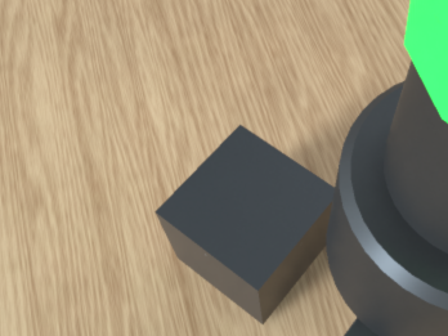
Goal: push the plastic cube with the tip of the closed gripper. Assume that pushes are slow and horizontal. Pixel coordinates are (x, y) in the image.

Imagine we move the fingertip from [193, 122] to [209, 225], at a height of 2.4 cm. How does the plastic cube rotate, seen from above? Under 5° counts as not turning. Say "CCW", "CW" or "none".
CCW
